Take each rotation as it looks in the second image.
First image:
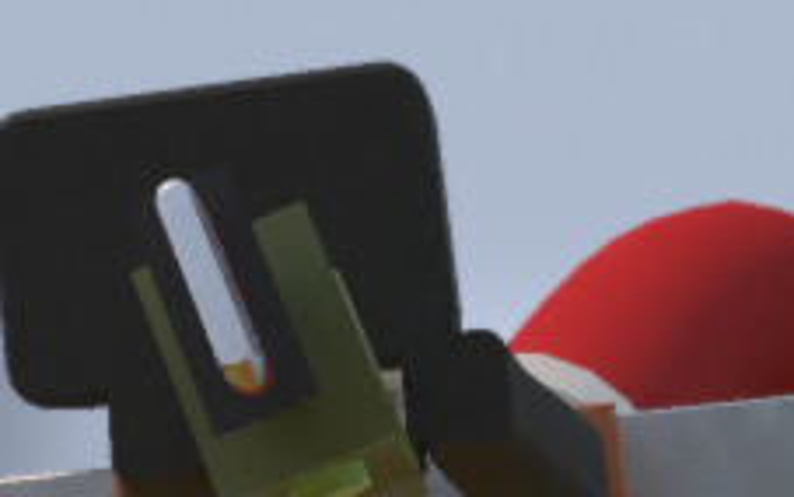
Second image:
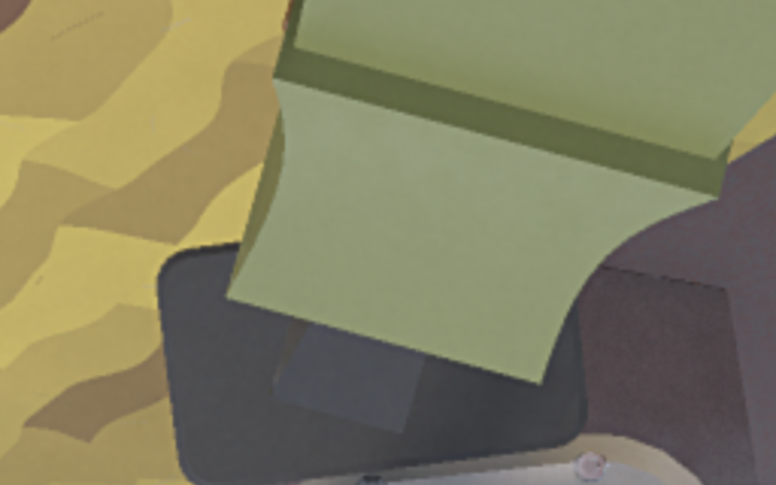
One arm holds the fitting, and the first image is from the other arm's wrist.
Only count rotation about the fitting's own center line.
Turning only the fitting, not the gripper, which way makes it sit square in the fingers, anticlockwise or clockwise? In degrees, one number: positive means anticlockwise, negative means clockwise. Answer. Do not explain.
17.1
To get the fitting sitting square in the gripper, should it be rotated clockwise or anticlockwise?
Anticlockwise
